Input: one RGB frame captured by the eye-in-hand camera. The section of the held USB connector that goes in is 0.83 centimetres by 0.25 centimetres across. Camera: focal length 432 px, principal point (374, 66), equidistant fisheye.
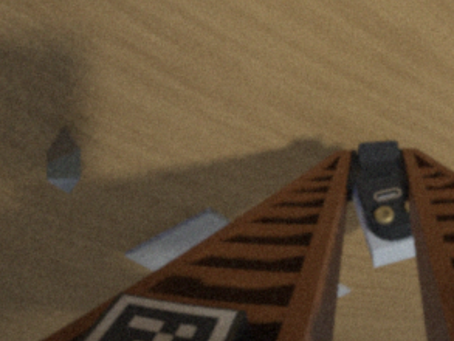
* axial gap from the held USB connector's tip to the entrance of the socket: 11.9 mm
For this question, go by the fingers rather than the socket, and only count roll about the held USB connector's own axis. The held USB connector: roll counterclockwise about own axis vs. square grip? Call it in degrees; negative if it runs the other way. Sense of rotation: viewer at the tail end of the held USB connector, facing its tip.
5
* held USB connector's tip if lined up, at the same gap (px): (386, 174)
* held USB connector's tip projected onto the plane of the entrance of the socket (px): (374, 197)
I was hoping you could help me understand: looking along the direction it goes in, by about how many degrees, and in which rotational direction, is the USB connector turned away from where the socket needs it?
9° clockwise
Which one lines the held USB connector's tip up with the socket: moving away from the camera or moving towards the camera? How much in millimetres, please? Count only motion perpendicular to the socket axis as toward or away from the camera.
0.8 mm away
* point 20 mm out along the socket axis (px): (386, 159)
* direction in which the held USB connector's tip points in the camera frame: [-0.07, 0.51, 0.86]
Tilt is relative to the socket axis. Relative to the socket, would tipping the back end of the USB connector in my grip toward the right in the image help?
No
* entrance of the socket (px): (387, 194)
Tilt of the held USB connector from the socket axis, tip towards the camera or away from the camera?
away
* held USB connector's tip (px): (373, 176)
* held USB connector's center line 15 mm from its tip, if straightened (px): (371, 147)
